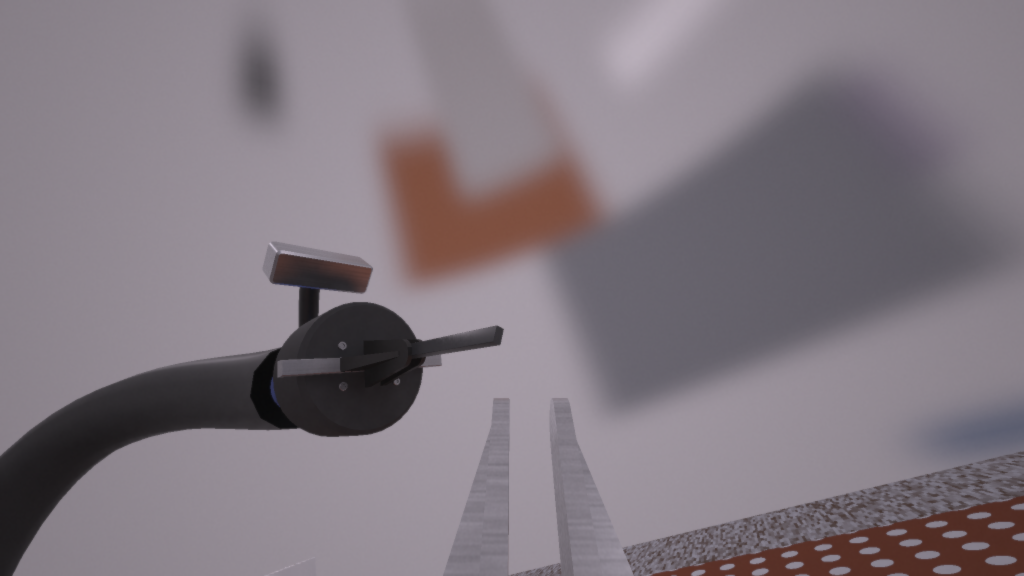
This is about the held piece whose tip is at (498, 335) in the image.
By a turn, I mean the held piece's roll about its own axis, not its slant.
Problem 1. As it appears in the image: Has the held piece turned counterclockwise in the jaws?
no
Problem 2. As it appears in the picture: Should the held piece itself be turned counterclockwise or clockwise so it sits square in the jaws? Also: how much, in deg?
counterclockwise, 22°
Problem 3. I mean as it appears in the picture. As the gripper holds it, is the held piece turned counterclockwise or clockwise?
clockwise
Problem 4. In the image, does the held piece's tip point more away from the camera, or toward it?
toward
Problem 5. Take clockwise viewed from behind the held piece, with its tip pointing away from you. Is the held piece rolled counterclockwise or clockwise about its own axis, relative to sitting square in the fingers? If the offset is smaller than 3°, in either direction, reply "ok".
counterclockwise
